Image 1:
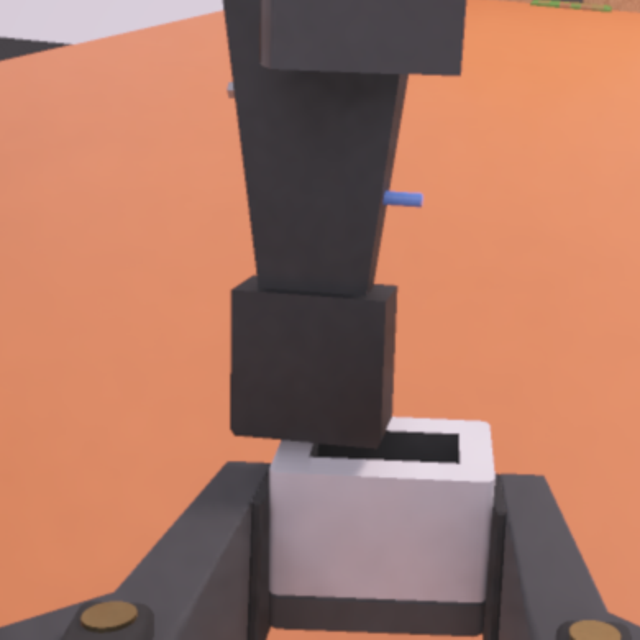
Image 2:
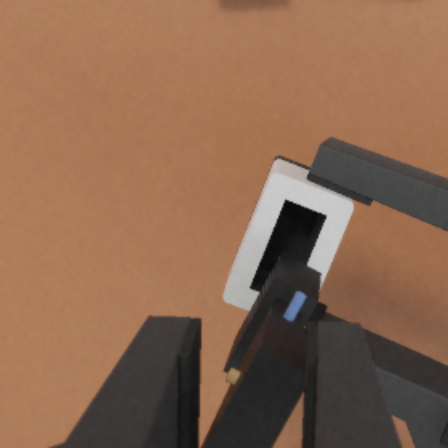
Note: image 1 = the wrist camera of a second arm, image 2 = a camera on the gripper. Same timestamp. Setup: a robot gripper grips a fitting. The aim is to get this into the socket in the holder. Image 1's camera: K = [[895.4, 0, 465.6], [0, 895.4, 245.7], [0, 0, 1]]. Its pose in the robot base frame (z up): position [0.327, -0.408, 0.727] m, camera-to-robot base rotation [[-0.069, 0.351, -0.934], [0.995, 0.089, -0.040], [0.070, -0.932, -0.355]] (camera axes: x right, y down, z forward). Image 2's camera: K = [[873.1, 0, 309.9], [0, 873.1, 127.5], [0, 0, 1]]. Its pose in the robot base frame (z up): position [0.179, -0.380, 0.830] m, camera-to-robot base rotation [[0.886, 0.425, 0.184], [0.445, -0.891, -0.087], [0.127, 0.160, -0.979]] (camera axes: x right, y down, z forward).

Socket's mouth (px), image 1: (386, 444)
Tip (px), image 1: (313, 429)
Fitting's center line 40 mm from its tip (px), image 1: (320, 137)
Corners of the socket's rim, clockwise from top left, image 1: (318, 427), (459, 433), (460, 464), (308, 457)
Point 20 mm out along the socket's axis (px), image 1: (392, 309)
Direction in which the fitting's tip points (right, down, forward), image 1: [-0.05, 0.98, 0.19]
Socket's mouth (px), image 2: (288, 252)
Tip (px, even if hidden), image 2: (278, 303)
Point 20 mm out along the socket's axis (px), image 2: (286, 280)
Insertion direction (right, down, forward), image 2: [-0.01, -0.12, 0.99]
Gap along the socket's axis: 0.0028 m
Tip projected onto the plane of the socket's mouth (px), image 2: (279, 299)
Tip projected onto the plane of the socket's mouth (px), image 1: (313, 448)
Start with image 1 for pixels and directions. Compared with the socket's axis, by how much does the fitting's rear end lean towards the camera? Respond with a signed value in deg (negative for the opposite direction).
-3.1
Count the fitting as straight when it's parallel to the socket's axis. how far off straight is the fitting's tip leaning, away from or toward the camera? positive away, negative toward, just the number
-3.1°
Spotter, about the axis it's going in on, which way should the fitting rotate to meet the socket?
Counterclockwise
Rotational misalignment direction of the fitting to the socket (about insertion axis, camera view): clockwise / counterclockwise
clockwise
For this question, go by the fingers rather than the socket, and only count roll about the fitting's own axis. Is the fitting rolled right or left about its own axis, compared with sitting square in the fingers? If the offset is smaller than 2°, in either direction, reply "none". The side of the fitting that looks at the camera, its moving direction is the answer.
Left
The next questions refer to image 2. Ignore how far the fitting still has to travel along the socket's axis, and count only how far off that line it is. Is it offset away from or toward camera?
Away
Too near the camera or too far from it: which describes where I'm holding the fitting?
Too far from it.
